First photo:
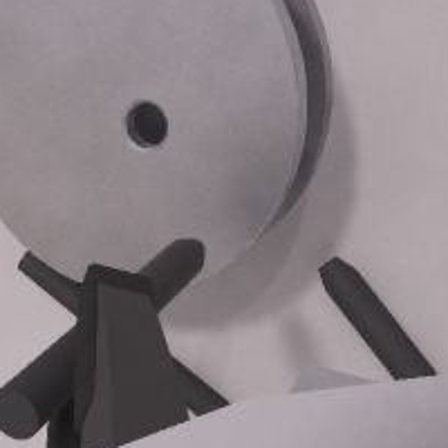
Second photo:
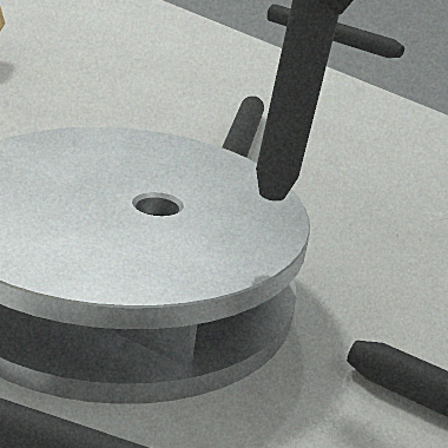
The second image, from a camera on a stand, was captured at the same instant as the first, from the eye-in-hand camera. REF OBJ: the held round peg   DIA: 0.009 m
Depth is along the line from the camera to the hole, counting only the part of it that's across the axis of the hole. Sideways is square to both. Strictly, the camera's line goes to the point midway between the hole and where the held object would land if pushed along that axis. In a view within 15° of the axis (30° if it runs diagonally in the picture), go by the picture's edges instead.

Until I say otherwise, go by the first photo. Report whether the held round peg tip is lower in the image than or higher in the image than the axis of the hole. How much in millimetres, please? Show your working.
Tip at (193, 250), hole at (144, 126)
Gap along the axis ≈ 13.7 mm
Pushed straight in, it lands at (217, 232)
Its miss has a component of 128.4 px down in the image
Scale that way ≈ 4.3 px/mm
Offset = 128.4 / 4.3 = 29.9 mm
So: Lower, 29.9 mm
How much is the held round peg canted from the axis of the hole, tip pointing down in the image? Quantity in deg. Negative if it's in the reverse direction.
-3
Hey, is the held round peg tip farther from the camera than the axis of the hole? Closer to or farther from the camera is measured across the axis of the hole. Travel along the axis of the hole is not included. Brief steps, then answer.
The first photo: tip at (193, 250), hole at (144, 126)
The second photo: tip at (272, 195), hole at (157, 203)
Let g be the gap along the axis, d the offset away from the first photo's camera, and s the offset downward in the first photo
s ≈ 29.8 mm
In the first photo it looks 0.0 mm out along the axis: 0.48 g + 0.87 d - 0.13 s = 0.0
In the second photo it looks 4.1 mm out along the axis: 0.89 g - 0.33 d - 0.31 s = 4.1
Solving: g = 13.8 mm, d = -3.2 mm
So: No
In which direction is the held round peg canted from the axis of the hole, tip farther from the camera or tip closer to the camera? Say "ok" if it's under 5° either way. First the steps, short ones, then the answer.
If it were straight, the held round peg would be seen about 30° from end-on
It's seen about 29° from end-on
Its tail end leans 30 - 29 = 1° closer to the camera, so its tip points farther from the camera
So: ok
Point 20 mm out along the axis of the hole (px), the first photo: (103, 144)
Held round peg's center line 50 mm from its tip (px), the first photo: (92, 342)
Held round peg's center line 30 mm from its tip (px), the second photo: (304, 57)
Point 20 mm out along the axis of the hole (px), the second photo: (165, 125)
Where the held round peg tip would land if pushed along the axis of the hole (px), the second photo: (262, 250)
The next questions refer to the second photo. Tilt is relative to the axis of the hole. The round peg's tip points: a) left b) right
a
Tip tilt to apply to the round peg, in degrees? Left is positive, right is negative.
-3°
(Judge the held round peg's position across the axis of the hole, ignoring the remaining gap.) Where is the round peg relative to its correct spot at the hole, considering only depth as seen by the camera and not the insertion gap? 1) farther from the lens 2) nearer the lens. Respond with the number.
2
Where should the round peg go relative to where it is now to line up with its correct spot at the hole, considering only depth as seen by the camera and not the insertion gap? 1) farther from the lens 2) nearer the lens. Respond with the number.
1
